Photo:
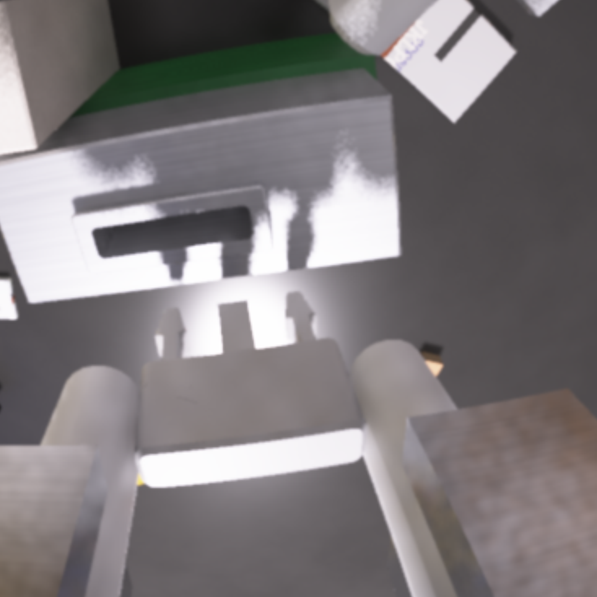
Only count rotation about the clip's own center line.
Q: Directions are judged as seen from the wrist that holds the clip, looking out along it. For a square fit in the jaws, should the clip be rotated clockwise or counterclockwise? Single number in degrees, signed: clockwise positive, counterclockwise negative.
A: 3
